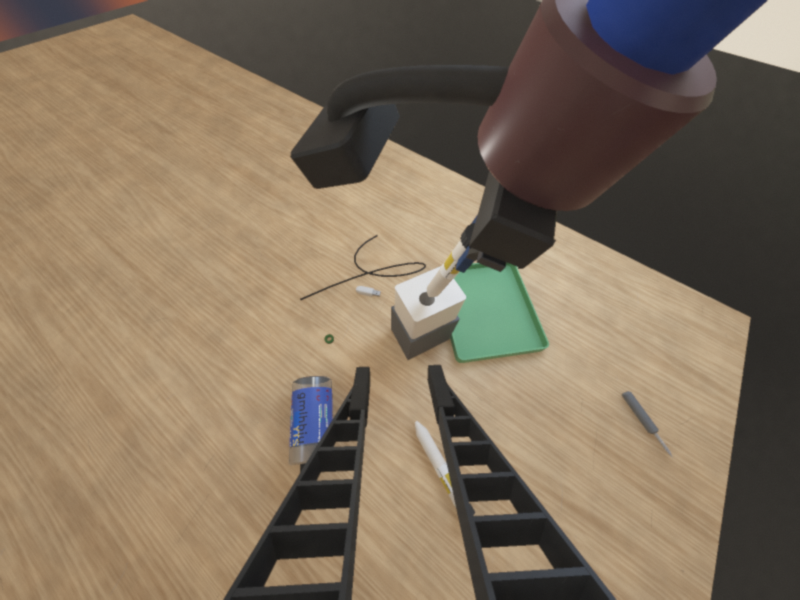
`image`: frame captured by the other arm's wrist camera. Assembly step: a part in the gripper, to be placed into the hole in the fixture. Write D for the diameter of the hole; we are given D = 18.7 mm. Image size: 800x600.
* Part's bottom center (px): [429, 295]
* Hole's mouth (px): [426, 298]
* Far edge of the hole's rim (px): [428, 291]
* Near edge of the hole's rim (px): [425, 305]
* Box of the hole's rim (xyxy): [418, 291, 435, 306]
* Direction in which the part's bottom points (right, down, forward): [-0.20, 0.36, 0.91]
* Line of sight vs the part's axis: 29 deg
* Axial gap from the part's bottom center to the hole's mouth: 9.0 mm
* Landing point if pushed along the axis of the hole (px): [428, 299]
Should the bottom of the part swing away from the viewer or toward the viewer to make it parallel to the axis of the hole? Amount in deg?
Toward, 4 deg
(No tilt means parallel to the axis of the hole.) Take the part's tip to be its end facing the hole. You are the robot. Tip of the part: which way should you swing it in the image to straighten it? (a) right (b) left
a
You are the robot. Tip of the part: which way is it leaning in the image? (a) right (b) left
b
